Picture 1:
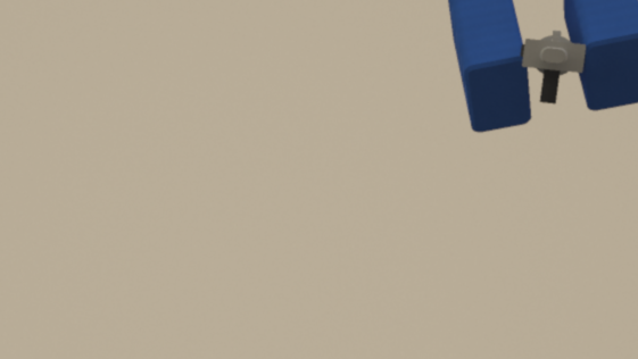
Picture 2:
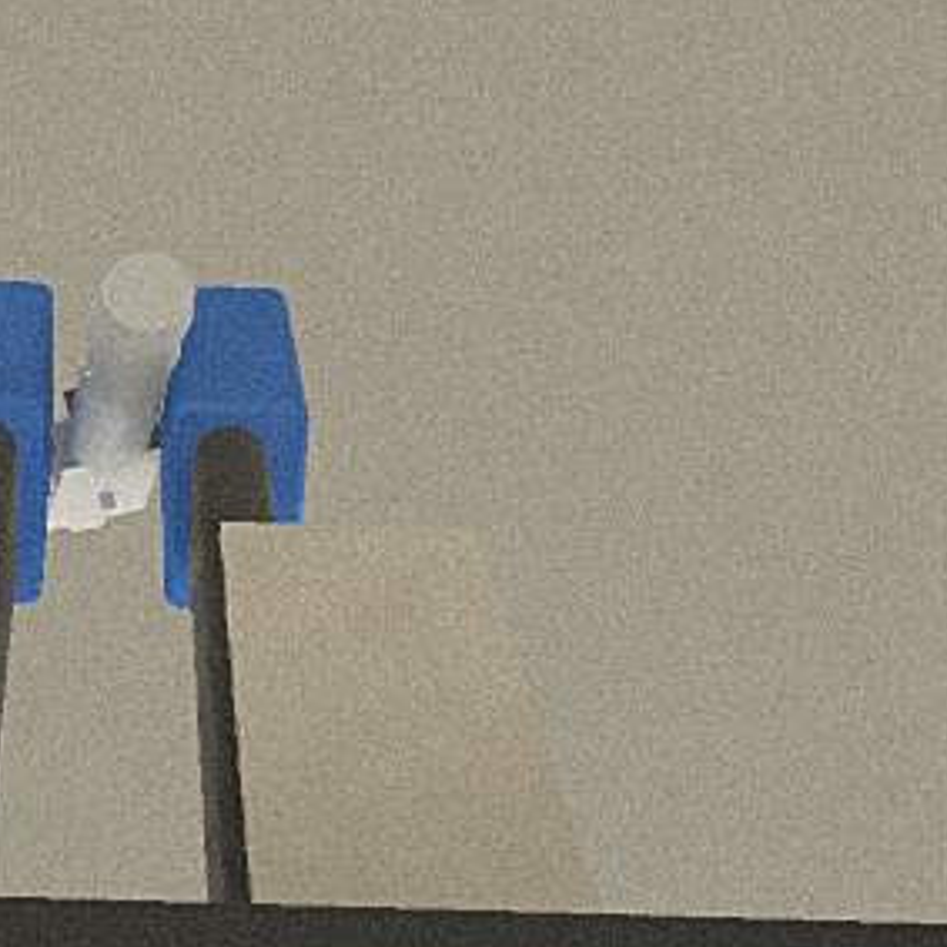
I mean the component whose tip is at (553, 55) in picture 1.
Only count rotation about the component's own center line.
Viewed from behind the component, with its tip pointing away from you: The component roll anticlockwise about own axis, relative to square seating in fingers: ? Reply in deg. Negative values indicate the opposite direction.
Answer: 17

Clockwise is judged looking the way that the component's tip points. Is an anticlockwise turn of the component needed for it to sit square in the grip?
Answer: no

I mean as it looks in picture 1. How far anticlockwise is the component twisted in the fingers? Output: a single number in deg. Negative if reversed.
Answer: -17

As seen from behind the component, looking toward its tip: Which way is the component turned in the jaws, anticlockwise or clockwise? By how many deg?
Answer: 17° anticlockwise
